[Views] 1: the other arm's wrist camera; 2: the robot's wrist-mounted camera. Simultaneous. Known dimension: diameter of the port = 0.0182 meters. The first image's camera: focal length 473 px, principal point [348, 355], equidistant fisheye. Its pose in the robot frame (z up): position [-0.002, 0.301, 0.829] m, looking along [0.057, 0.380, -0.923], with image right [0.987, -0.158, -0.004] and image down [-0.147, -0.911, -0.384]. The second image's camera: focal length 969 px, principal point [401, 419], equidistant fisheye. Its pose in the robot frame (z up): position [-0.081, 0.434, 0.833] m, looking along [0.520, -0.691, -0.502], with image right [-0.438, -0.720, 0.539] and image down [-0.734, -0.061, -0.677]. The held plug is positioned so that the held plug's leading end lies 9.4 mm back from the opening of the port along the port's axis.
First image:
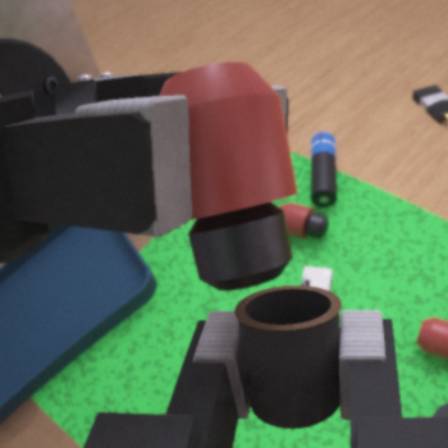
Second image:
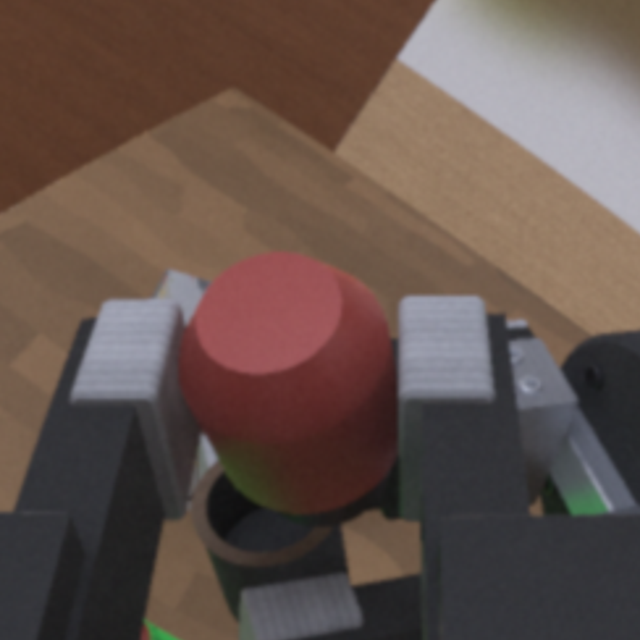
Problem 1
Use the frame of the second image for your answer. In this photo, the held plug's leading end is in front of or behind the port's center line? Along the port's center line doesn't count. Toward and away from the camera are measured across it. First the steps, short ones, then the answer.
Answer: The second image: leading end at [327, 475], port at [265, 501]
The first image: leading end at [248, 280], port at [287, 305]
Let g be the gap along the axis, d the offset away from the second image's camera, and s the offset to the right in the second image
s ≈ 9.5 mm
In the second image it looks 1.3 mm out along the axis: 0.59 g + 0.8 d - 0.04 s = 1.3
In the first image it looks 5.3 mm out along the axis: 0.91 g - 0.1 d - 0.4 s = 5.3
Solving: g = 9.5 mm, d = -4.9 mm
Final answer: in front
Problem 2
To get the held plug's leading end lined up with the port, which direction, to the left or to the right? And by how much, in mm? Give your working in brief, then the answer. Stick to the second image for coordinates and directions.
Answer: Leading end at [327, 475], port at [265, 501]
Gap along the axis ≈ 9.4 mm
Pushed straight in, it lands at [334, 514]
Its miss has a component of 64.5 px to the right
Scale that way ≈ 6.8 px/mm
Offset = 64.5 / 6.8 = 9.5 mm
Final answer: left, 9.5 mm
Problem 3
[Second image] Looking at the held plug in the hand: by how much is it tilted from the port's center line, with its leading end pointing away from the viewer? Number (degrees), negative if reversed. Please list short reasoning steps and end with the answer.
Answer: Leading end at [327, 475]
30 mm back along its center line: [284, 356]
If it were straight, that would be at [304, 318]
The difference has a component of 29.9 px toward the viewer
At about 6.2 px/mm, that's 29.9 / 6.2 = 4.8 mm
Its tail end leans asin(4.8 / 30) = 9° that way, so its leading end points away from the viewer
Final answer: 9
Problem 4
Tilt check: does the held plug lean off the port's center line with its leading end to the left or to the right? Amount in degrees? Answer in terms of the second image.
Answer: right, 6°
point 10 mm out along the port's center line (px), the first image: [284, 260]
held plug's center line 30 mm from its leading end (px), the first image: [215, 121]
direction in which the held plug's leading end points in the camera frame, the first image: [0.16, 0.90, 0.40]
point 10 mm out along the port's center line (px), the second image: [255, 459]
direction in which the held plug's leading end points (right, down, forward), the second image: [0.10, 0.49, 0.87]
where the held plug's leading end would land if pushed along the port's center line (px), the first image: [253, 325]
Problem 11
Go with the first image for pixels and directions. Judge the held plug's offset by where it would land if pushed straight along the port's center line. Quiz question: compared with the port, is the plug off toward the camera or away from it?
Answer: Toward it
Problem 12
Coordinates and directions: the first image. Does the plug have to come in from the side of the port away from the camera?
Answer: No
